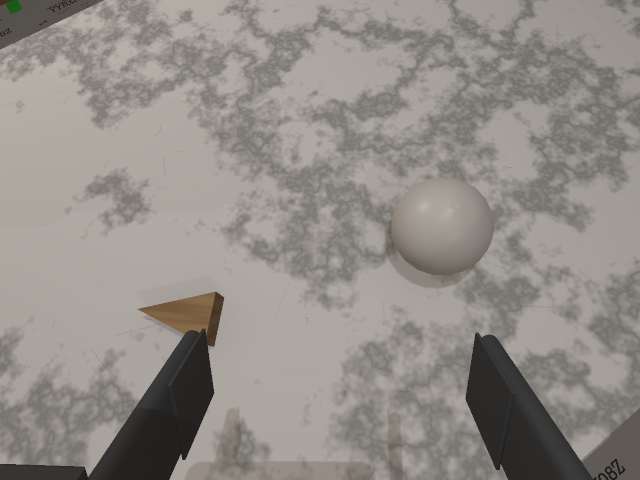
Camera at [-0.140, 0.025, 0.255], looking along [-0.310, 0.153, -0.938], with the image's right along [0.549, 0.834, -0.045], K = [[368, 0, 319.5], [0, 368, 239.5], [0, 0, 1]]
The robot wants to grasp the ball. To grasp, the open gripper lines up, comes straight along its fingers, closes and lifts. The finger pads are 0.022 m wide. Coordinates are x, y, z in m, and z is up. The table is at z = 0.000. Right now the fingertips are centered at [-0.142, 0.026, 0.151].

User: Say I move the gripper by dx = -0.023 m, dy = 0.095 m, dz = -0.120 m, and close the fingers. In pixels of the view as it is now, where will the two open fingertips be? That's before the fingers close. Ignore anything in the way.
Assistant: [386, 249] and [498, 250]

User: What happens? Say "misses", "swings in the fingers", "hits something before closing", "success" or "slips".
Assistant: success
